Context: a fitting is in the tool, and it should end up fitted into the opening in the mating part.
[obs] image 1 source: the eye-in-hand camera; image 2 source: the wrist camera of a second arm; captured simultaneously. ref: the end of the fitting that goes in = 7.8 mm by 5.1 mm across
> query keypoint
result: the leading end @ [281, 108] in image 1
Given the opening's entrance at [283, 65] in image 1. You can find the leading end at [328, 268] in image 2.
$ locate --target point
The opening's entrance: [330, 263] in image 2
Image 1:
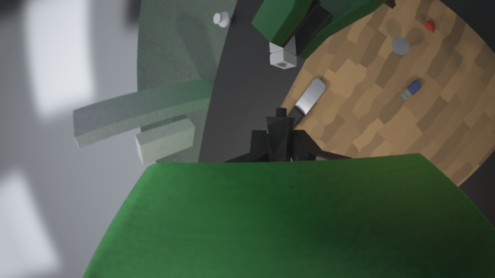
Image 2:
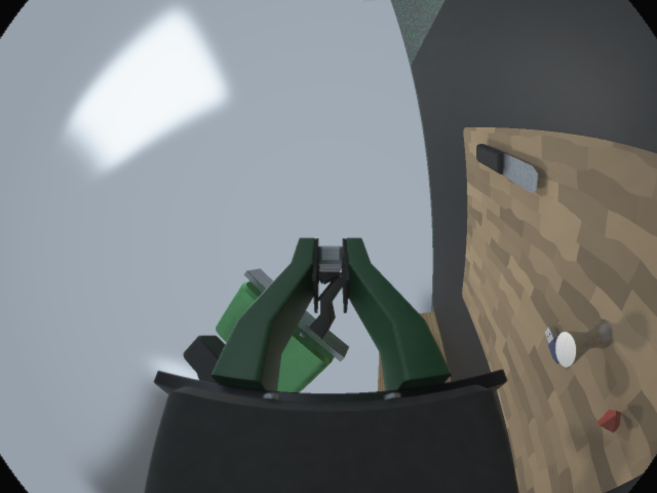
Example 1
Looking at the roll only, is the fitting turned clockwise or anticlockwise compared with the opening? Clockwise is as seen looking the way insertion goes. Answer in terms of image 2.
Clockwise
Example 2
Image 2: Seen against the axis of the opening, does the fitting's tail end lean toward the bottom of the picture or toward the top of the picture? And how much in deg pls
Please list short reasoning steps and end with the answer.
Leading end at [328, 268]
50 mm back along its center line: [328, 276]
If it were straight, that would be at [328, 279]
The difference has a component of 3.0 px toward the top of the picture
At about 1.07 px/mm, that's 3.0 / 1.07 = 2.8 mm
Its tail end leans asin(2.8 / 50) = 3° that way, so its leading end points toward the bottom of the picture
Final answer: 3° up
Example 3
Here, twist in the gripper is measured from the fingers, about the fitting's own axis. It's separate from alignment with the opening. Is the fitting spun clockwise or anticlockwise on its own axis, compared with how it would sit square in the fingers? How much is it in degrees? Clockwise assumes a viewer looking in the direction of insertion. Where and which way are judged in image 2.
25° anticlockwise
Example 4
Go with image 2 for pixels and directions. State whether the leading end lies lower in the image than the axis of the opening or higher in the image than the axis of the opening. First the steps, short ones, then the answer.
Leading end at [328, 268], opening at [330, 263]
Gap along the axis ≈ 24.5 mm
Pushed straight in, it lands at [328, 261]
Its miss has a component of 2.5 px toward the top of the picture
Scale that way ≈ 1.58 px/mm
Offset = 2.5 / 1.58 = 1.6 mm
Final answer: Higher
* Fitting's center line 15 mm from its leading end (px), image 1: [280, 135]
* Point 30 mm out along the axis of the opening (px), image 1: [285, 118]
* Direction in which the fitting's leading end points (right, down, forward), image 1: [0.03, -0.99, -0.12]
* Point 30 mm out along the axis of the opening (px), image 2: [329, 272]
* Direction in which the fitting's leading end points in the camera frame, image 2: [0.00, -0.23, -0.97]
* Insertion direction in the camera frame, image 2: [0.00, -0.28, -0.96]
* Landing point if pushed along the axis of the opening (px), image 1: [280, 65]
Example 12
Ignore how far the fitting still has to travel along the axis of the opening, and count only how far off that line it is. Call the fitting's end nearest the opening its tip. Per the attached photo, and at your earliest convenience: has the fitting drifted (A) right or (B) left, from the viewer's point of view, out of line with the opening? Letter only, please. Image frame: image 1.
B
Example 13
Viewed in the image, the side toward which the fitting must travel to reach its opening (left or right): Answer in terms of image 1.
Right
